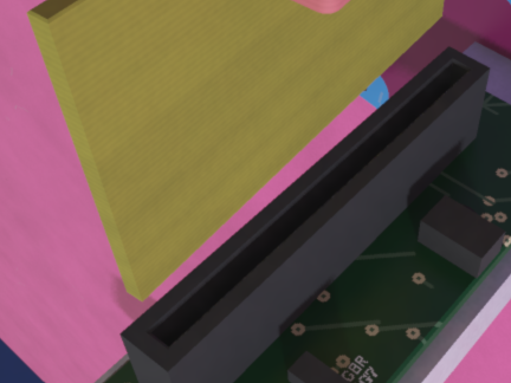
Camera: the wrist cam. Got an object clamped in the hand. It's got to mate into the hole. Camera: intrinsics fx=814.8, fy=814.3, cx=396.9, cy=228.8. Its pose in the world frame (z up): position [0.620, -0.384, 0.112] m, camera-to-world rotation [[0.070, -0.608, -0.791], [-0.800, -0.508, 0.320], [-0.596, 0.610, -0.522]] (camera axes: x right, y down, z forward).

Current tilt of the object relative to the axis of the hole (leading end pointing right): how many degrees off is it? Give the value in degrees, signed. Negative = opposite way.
1
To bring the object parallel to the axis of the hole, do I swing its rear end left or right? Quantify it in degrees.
right, 1°
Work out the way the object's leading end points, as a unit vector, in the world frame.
[-1.00, -0.03, 0.01]
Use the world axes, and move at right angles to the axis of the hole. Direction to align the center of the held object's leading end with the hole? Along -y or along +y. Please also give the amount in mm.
-y, 2.6 mm
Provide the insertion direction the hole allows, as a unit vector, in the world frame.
[-1.00, 0.00, 0.00]
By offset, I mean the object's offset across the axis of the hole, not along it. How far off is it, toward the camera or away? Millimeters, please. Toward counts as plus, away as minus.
-0.7 mm
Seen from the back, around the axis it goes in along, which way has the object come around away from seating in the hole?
Counterclockwise
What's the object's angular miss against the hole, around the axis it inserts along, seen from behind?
4 degrees counterclockwise
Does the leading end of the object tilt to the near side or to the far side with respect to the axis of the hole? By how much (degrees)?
near side, 1°
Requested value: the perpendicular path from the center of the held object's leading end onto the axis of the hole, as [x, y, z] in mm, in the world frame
[0.0, -2.6, -1.3]
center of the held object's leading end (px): (309, 133)
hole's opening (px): (332, 181)
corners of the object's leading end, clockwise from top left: (130, 290), (427, 13), (440, 18), (145, 300)
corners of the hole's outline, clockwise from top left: (150, 331), (453, 60), (468, 68), (168, 345)
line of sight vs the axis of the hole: 41°
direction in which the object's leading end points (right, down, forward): [-0.05, 0.63, 0.78]
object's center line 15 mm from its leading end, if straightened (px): (307, 36)
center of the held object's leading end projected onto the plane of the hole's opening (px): (310, 177)
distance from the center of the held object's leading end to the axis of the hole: 2.9 mm
